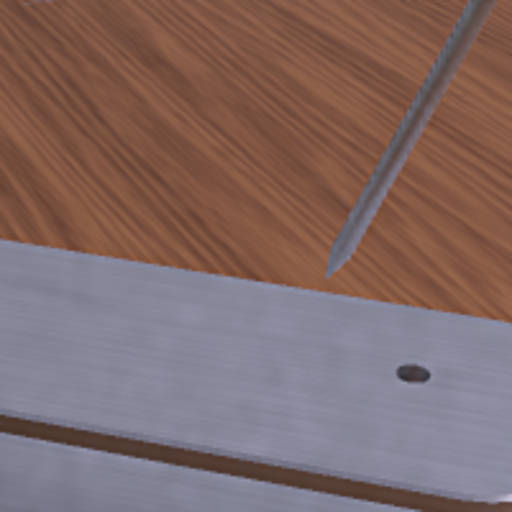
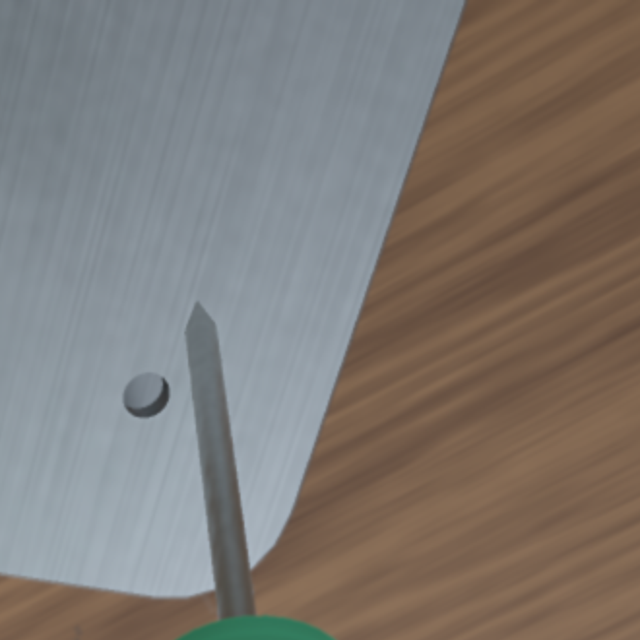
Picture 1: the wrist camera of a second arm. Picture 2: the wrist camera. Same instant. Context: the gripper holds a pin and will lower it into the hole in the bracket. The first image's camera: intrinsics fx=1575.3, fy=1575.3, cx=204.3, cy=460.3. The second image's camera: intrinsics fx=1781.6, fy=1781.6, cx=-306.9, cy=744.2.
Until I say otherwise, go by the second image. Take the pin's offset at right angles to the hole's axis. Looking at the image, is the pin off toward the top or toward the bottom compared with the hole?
It's off toward the top of the image.
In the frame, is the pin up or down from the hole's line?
It's up from the line in the frame.
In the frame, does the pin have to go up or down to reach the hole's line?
It has to go down in the frame.
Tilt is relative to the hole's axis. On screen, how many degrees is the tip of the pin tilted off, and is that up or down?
20°, up
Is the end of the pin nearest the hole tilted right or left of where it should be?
right
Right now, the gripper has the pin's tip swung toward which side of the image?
Right
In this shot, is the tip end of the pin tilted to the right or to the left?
It's tilted to the right.
